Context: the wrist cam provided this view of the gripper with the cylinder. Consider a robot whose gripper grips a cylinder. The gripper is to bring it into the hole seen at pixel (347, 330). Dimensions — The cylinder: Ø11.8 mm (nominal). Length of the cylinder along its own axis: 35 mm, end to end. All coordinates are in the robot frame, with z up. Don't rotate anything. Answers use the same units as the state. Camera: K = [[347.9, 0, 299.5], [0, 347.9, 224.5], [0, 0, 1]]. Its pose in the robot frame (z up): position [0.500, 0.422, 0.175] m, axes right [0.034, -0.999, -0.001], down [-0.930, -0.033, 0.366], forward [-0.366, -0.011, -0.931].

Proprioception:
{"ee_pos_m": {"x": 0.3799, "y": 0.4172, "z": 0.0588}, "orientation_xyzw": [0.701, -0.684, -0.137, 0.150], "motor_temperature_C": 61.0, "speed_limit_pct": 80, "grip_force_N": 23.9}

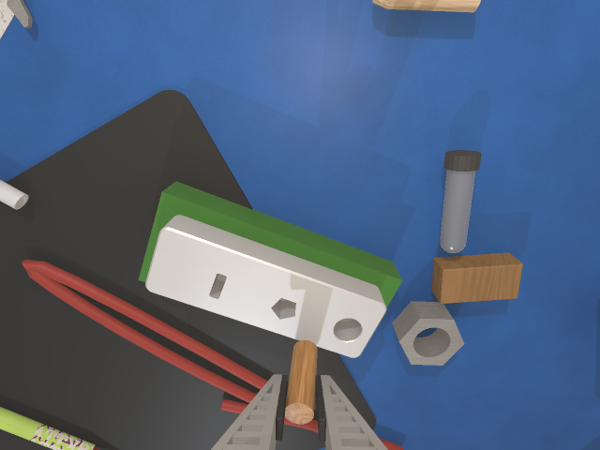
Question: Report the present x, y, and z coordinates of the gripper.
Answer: {"x": 0.3799, "y": 0.4172, "z": 0.0588}
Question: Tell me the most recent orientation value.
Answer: [0.701, -0.684, -0.137, 0.150]
